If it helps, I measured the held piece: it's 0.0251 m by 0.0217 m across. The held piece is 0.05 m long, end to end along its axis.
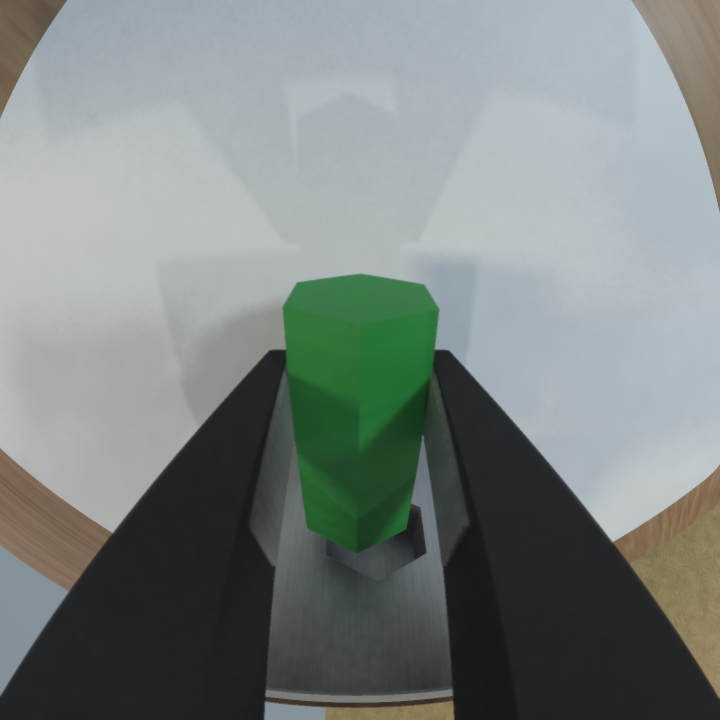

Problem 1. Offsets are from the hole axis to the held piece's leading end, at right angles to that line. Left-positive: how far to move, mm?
-4.8 mm

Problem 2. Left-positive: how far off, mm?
4.8 mm

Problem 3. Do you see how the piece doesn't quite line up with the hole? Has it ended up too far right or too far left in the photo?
It's ended up too far left.

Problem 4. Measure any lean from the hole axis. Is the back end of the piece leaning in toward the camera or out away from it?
away

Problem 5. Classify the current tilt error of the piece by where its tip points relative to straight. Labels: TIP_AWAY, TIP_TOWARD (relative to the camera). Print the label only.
TIP_TOWARD

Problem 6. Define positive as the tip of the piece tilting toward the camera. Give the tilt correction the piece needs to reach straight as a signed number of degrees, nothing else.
-5
